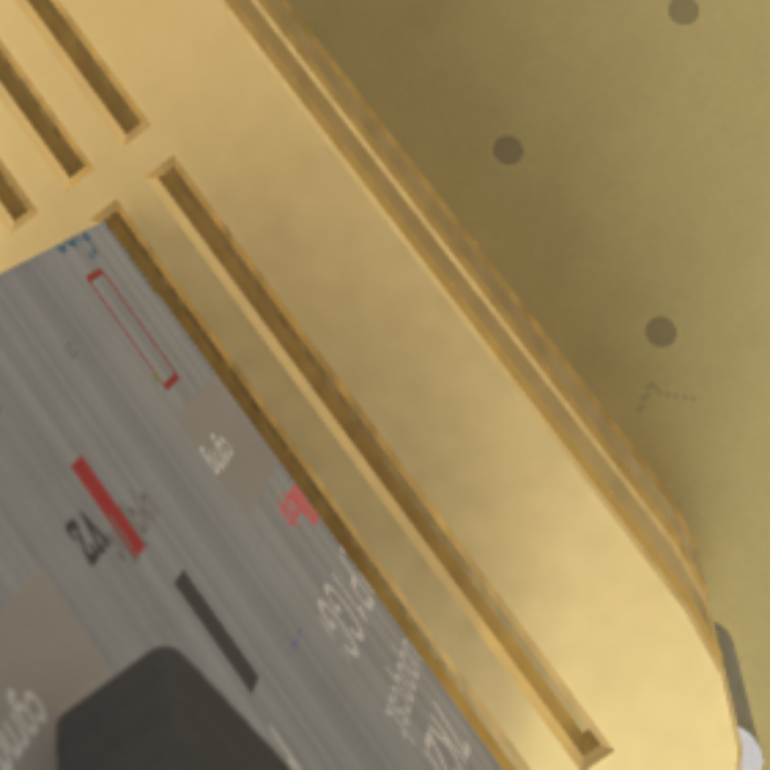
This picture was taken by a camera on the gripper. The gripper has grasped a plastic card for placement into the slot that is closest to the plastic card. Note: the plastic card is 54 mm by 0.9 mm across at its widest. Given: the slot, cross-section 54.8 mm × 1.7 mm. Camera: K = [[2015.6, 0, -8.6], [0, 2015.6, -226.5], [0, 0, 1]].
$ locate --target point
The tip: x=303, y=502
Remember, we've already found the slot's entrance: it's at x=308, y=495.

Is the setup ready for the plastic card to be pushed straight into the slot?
Yes. It's lined up and straight, so guide it straight in.
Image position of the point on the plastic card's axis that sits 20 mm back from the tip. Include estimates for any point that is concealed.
x=268, y=570
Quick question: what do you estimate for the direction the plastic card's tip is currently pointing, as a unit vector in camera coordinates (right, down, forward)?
[0.27, 0.10, 0.96]
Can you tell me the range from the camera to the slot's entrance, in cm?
17.6 cm
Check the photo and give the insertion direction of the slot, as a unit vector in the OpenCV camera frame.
[0.27, 0.11, 0.96]
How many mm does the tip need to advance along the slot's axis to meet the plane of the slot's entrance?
Can't tell exactly from nearly end-on: probably 0 to 17 mm. A look from the side would settle it.
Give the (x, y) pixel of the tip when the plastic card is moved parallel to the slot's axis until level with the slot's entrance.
x=307, y=493
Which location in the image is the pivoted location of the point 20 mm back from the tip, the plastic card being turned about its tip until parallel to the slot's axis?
x=266, y=569
